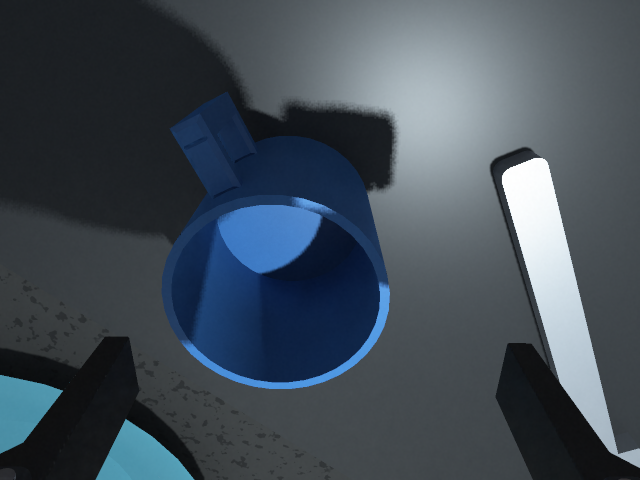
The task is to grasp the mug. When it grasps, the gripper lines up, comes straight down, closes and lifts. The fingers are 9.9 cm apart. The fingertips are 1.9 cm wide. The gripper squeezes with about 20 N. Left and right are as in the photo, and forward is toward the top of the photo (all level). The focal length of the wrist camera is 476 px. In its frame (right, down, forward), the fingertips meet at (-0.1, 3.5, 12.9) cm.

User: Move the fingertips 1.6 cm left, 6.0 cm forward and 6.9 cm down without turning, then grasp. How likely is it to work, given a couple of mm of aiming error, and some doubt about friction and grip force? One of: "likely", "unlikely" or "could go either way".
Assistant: could go either way
